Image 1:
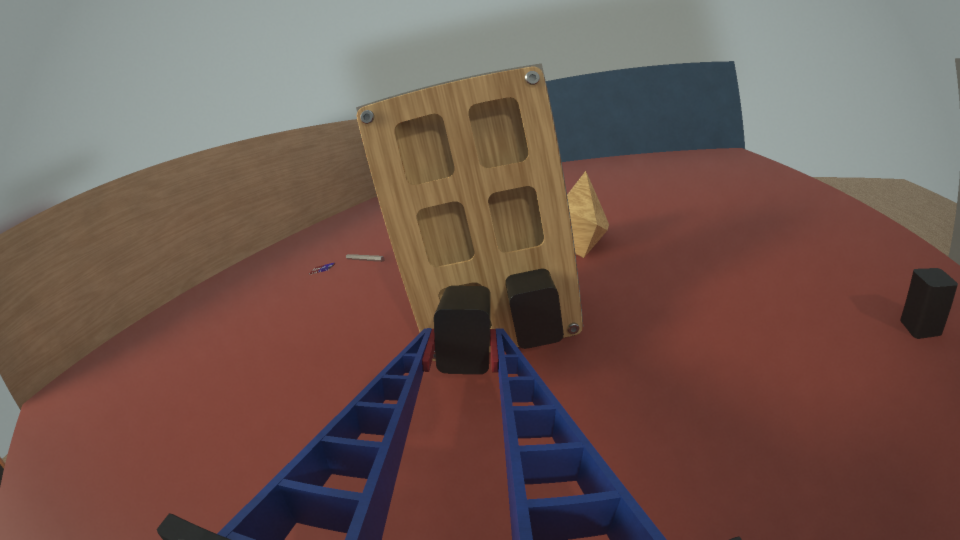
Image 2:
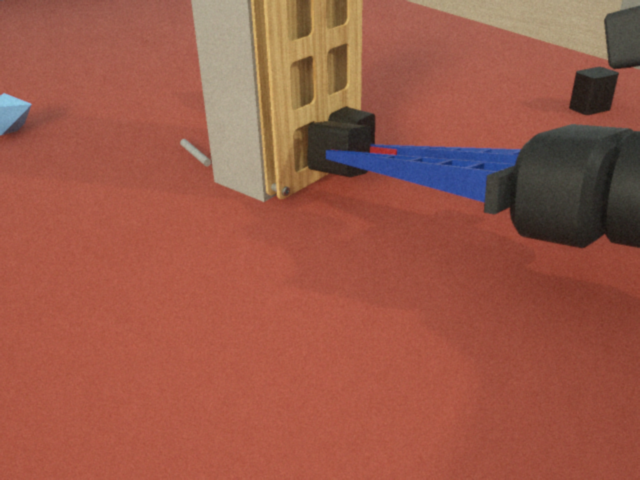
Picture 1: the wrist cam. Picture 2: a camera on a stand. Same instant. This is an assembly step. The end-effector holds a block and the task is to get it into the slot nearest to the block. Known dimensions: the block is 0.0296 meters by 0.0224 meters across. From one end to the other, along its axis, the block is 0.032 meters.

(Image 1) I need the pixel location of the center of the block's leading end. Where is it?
(467, 314)
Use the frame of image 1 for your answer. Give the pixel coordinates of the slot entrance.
(465, 311)
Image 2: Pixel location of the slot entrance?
(305, 147)
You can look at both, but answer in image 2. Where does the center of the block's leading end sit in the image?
(319, 145)
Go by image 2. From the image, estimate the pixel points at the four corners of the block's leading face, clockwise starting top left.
(308, 123), (331, 120), (330, 165), (307, 170)
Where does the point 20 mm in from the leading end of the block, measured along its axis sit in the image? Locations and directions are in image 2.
(343, 149)
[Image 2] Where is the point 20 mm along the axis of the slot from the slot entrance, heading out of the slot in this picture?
(329, 154)
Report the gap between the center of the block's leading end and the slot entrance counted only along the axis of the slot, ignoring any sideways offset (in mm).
9.9
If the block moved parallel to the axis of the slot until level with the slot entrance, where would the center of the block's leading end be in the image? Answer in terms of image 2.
(307, 141)
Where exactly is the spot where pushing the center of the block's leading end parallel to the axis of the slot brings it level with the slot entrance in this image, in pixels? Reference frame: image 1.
(468, 305)
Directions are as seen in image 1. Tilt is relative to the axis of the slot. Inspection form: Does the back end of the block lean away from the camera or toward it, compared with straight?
The back end leans 7° toward the camera.
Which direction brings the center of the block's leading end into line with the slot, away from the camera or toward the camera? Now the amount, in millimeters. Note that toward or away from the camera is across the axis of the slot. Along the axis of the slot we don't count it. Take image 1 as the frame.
3.6 mm away
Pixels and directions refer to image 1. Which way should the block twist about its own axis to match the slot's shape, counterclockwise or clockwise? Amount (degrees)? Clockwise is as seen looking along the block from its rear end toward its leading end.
12 degrees counterclockwise
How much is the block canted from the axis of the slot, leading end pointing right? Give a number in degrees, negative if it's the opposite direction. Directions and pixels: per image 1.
3
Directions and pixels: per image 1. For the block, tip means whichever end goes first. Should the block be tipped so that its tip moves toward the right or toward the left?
Its tip should move toward the left.
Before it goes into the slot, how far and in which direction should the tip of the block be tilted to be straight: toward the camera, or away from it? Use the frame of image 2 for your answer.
4° toward the camera
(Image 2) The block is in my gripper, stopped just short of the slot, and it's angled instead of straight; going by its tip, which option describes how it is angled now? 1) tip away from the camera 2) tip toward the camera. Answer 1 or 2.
1
